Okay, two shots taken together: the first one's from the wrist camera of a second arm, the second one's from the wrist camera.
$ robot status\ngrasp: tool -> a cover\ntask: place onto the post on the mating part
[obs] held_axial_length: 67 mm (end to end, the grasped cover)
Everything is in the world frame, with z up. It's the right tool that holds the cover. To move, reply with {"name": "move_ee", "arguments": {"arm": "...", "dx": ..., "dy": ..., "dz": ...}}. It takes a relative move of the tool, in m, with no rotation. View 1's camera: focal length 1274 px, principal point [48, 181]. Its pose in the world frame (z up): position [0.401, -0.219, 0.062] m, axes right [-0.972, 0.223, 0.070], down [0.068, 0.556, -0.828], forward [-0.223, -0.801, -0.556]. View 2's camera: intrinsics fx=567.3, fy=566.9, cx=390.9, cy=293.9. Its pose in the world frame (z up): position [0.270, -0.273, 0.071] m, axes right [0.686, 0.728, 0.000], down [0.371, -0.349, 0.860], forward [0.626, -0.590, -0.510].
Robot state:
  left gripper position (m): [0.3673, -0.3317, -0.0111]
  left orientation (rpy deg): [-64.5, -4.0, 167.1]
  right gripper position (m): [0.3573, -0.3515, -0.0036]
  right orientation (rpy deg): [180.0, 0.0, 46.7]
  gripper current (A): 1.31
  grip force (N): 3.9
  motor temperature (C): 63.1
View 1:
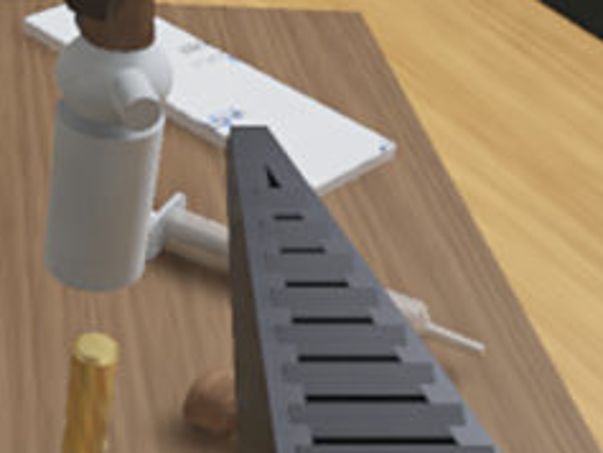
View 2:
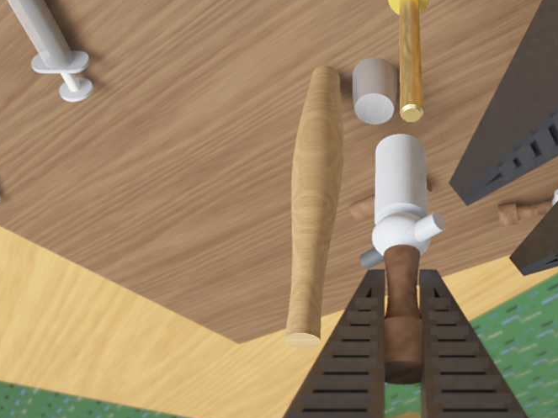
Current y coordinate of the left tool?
-0.3317
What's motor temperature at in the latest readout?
63.1 C
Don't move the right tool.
{"name": "move_ee", "arguments": {"arm": "right", "dx": 0.0000, "dy": 0.0000, "dz": 0.0000}}
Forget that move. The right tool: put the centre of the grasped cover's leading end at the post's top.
{"name": "move_ee", "arguments": {"arm": "right", "dx": -0.0002, "dy": 0.0047, "dz": -0.0110}}
